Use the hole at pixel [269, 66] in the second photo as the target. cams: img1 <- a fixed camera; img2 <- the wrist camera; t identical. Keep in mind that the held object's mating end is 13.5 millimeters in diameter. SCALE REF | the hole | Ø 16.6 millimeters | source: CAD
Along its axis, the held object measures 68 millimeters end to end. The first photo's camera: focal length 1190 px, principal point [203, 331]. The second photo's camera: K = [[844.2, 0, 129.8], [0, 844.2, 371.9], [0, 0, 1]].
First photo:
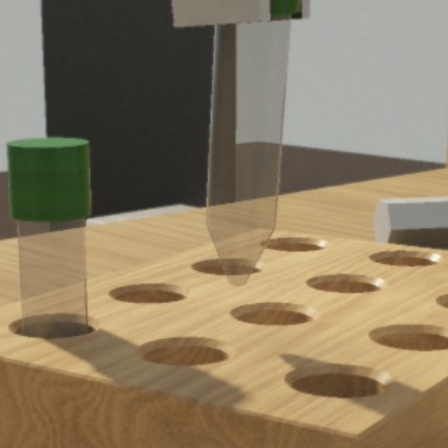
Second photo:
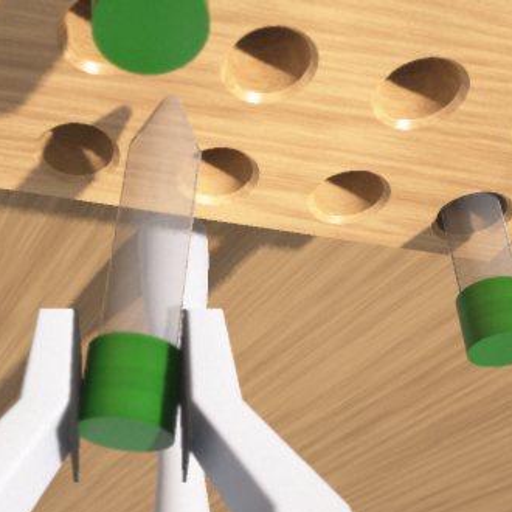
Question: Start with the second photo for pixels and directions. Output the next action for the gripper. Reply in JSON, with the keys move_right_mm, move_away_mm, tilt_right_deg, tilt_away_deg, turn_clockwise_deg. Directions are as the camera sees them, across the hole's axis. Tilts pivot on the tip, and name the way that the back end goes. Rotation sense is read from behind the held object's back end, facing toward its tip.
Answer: {"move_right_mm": 19.2, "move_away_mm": 4.4, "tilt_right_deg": 8, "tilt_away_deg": -5, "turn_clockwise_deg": 0}
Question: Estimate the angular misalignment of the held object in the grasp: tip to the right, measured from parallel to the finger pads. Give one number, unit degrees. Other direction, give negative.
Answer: 8
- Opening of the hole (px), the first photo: [274, 313]
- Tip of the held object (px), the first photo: [237, 282]
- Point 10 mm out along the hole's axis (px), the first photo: [275, 267]
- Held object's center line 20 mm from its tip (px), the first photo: [243, 185]
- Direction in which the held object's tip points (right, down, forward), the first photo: [-0.04, 0.91, 0.42]
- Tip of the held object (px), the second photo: [171, 101]
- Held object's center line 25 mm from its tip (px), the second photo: [156, 211]
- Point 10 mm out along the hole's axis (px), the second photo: [273, 102]
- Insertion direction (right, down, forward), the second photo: [0.00, -0.88, 0.48]
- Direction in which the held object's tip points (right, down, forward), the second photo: [0.13, -0.91, 0.38]
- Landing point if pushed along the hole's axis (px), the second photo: [170, 60]
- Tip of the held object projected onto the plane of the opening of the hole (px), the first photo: [237, 336]
